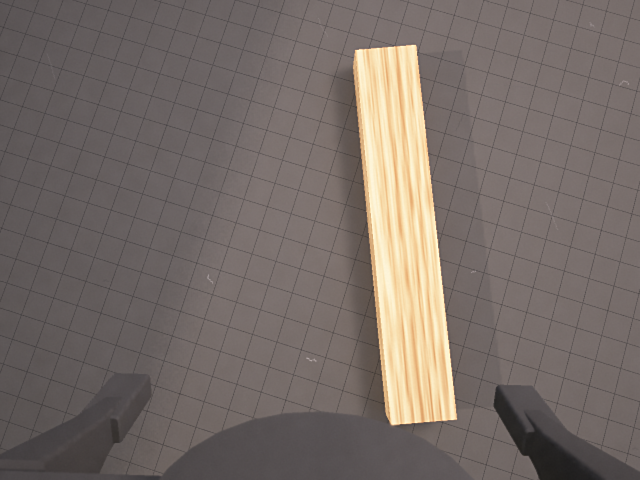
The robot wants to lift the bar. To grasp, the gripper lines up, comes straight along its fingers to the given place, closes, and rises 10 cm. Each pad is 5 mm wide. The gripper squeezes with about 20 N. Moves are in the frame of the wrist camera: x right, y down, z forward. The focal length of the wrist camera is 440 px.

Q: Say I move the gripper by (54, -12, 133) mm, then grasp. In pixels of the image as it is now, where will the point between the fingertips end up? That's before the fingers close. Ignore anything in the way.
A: (411, 292)

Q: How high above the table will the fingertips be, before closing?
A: 11 mm

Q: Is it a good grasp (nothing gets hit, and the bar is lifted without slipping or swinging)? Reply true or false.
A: true
